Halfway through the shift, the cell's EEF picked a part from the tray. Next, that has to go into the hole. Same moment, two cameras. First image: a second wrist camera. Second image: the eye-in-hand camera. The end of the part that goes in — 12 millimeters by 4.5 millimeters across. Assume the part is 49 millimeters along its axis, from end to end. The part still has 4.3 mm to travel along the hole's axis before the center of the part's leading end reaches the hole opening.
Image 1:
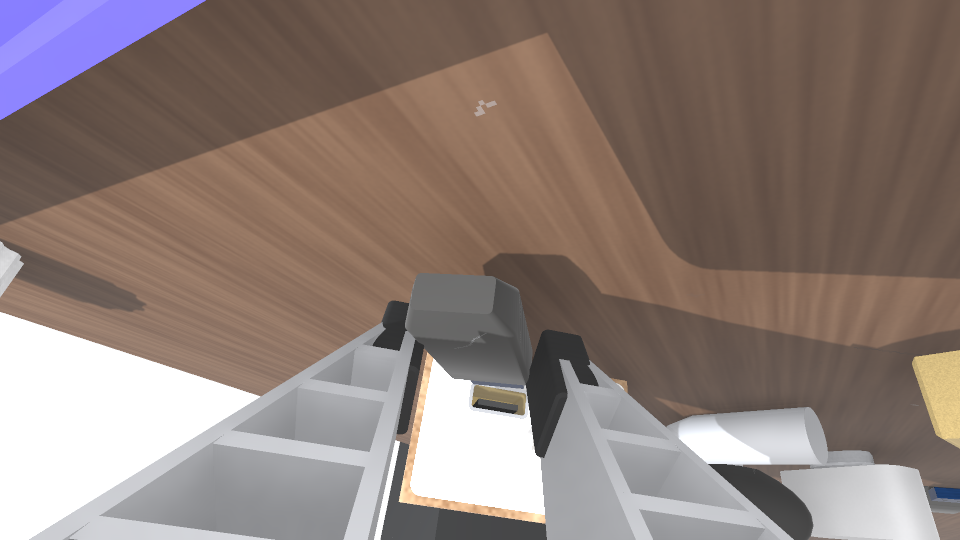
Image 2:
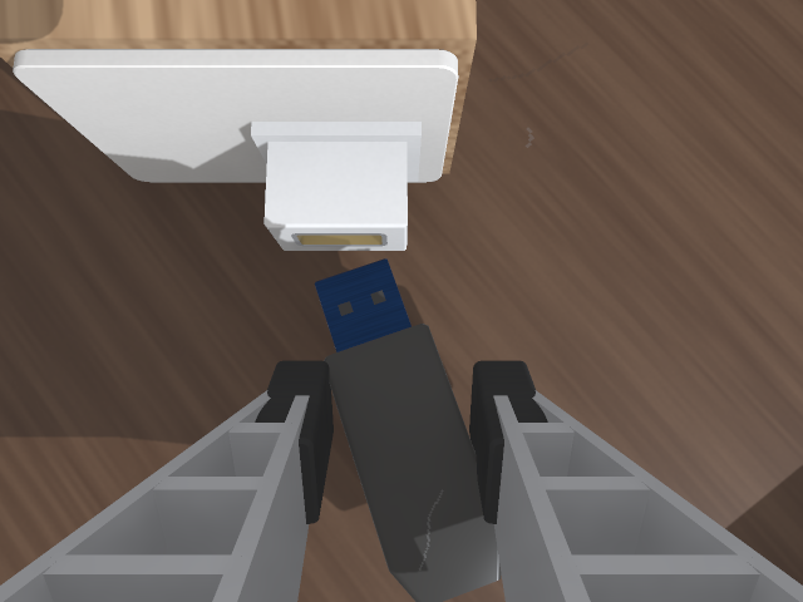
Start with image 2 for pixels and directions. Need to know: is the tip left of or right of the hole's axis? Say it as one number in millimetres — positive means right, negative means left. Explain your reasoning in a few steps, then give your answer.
Tip at [351, 273], hole at [340, 239]
Gap along the axis ≈ 4.3 mm
Pushed straight in, it lands at [352, 247]
Its miss has a component of 11.9 px right
Scale that way ≈ 6.4 px/mm
Offset = 11.9 / 6.4 = 1.9 mm
Answer: 1.9
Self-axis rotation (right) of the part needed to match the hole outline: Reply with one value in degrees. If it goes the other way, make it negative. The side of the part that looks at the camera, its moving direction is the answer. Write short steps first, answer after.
Across its tip, its midline runs from [315, 285] to [387, 261]
Matched to the hole, that would run from [315, 285] to [387, 261]
So it's rolled about 0°
Answer: 0
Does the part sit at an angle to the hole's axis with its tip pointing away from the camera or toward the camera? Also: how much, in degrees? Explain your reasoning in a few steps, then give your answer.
If it were straight, the part would be seen about 77° from end-on
It's seen about 72° from end-on
Its tail end leans 77 - 72 = 5° toward the camera, so its tip points away from the camera
Answer: Away, 5 degrees
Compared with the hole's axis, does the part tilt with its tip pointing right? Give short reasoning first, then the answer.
Tip at [351, 273]
30 mm back along its center line: [415, 458]
If it were straight, that would be at [348, 469]
The difference has a component of 65.2 px right
At about 6.74 px/mm, that's 65.2 / 6.74 = 9.7 mm
Its tail end leans asin(9.7 / 30) = 19° that way, so its tip points left
Answer: No
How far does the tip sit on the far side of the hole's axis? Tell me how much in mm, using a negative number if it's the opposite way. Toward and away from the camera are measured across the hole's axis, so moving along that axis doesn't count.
4.0
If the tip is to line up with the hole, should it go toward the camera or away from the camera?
Toward
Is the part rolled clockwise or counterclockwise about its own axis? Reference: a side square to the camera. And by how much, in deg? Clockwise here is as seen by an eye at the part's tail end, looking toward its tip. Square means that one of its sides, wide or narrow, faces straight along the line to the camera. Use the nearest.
0 degrees
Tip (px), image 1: [499, 377]
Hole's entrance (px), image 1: [499, 400]
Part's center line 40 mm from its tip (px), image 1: [465, 315]
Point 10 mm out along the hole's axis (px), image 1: [509, 390]
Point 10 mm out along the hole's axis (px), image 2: [339, 303]
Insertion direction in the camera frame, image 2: [0.00, -0.98, 0.19]
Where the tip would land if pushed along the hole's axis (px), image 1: [495, 381]
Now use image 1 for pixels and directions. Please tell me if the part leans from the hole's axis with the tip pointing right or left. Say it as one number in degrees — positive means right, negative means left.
20
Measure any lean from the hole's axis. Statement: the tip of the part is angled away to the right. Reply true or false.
true
